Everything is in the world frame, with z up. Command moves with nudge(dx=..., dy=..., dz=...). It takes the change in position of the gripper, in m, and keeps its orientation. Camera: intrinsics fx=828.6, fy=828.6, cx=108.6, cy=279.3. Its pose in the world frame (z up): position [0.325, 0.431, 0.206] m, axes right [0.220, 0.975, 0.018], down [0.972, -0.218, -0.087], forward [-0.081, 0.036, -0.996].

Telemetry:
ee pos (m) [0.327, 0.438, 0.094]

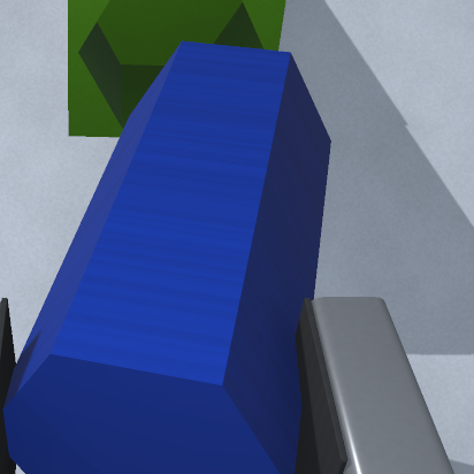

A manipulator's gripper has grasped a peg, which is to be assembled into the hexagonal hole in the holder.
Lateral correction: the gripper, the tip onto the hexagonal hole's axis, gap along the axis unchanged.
nudge(dx=-0.007, dy=-0.008, dz=0.004)
